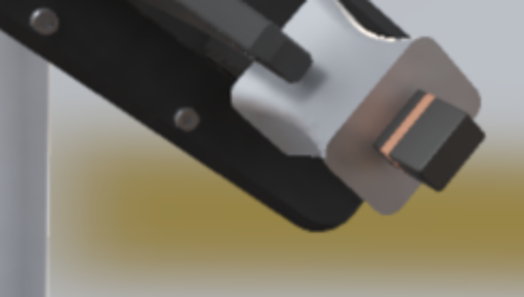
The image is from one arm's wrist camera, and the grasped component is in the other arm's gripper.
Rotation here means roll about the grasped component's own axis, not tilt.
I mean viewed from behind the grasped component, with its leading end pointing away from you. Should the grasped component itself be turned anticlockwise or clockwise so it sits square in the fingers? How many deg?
5 deg clockwise
